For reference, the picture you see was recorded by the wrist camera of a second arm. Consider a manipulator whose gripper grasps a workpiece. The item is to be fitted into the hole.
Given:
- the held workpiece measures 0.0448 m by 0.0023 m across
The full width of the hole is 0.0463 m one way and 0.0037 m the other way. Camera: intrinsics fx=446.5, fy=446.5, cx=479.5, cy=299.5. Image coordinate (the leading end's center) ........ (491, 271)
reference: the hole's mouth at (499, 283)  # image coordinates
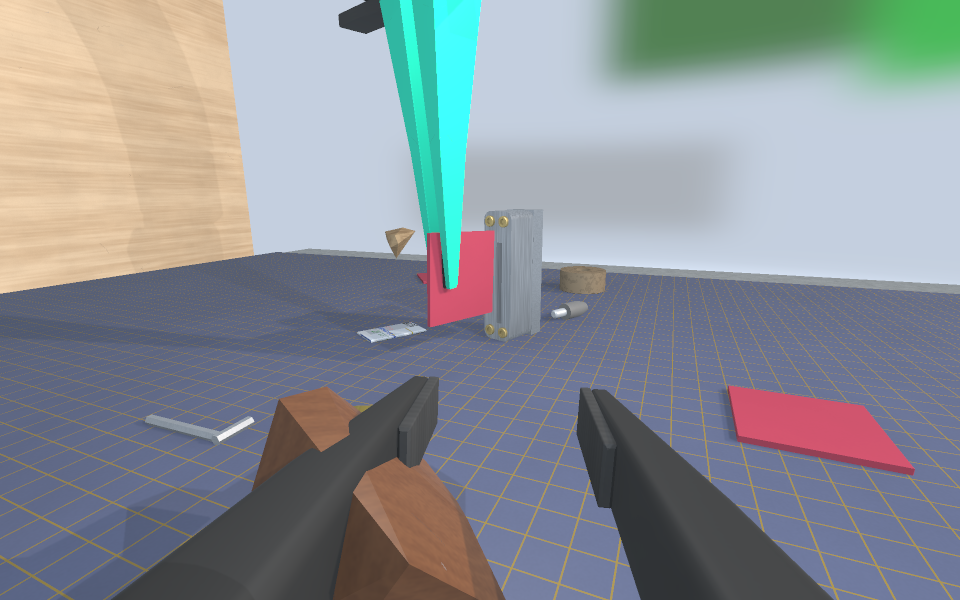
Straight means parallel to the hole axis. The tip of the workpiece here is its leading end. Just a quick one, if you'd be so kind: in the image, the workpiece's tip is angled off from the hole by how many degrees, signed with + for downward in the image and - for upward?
+2°

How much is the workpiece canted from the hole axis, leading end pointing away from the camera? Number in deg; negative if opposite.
+1

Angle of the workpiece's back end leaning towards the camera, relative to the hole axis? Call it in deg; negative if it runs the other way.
+1

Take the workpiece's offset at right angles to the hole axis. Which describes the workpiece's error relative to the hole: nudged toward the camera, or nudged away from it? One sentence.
It's nudged toward the camera.

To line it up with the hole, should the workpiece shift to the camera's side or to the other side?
the other side
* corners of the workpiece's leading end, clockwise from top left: (491, 230), (494, 230), (492, 312), (489, 311)
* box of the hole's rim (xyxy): [496, 242, 502, 323]
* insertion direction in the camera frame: [0.66, -0.18, 0.73]
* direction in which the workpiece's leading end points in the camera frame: [0.66, -0.14, 0.74]
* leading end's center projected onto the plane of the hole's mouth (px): (499, 270)
